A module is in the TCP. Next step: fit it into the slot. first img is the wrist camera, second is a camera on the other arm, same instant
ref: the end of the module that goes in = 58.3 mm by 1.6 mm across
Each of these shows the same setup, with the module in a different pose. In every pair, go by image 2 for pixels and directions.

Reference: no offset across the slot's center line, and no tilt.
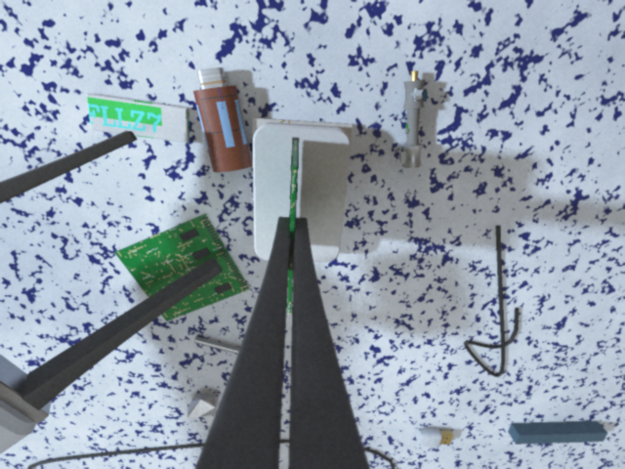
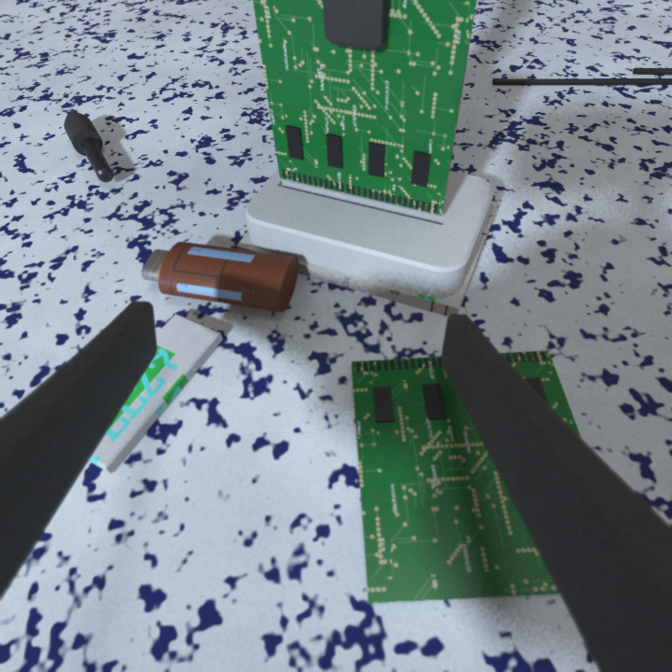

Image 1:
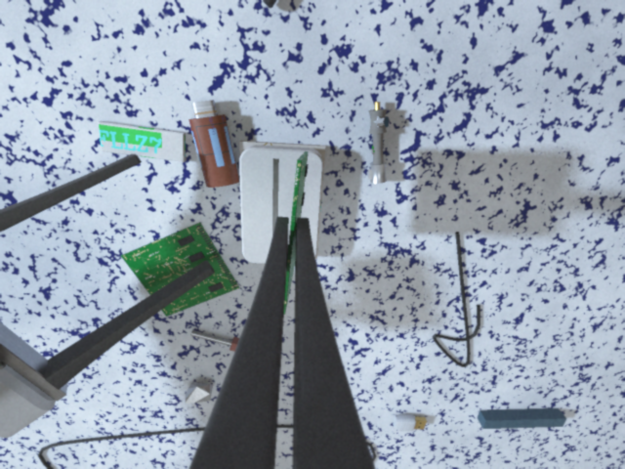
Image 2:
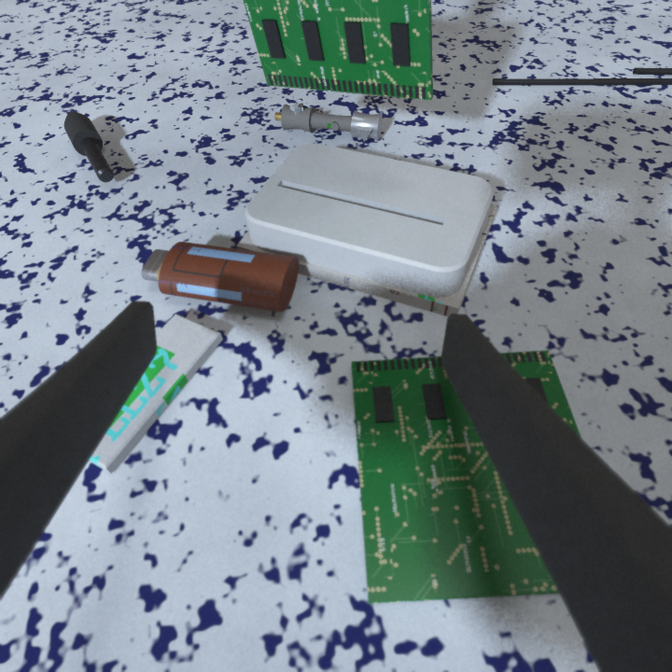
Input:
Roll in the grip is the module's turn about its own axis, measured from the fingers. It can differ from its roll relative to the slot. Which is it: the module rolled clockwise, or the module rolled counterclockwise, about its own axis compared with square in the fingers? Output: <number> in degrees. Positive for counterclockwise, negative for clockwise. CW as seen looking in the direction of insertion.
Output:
-3.8
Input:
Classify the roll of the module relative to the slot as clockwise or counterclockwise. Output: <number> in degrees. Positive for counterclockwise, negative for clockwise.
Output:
-3.5
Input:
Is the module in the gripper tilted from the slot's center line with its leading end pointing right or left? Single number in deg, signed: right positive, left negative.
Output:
7.5
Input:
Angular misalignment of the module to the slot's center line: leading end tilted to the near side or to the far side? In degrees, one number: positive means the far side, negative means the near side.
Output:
1.2
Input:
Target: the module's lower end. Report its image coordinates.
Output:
[344, 91]

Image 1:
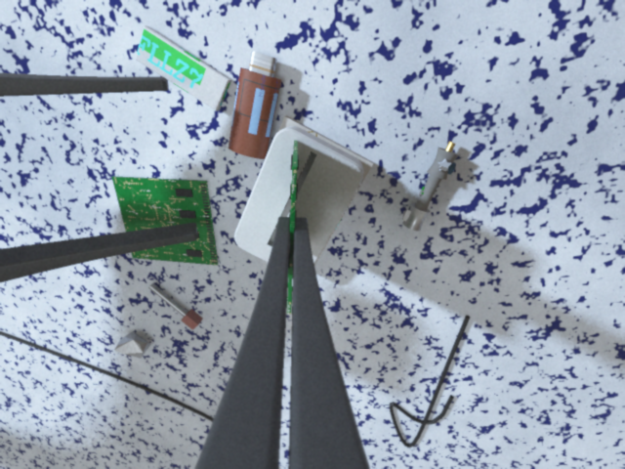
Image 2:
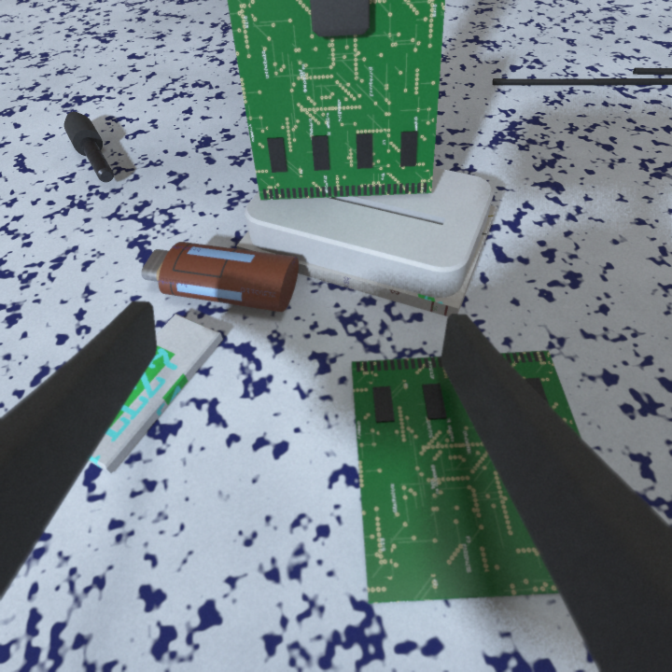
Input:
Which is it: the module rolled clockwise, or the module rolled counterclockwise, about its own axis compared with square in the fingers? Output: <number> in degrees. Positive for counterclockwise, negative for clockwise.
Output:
0.0
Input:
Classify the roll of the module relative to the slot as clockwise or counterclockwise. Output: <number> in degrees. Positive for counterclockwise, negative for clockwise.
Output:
22.5
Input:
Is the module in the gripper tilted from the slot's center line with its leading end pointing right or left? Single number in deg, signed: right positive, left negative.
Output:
1.0
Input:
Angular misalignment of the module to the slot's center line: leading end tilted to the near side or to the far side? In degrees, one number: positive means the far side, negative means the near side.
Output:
-11.9
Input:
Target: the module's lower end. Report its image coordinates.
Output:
[345, 196]
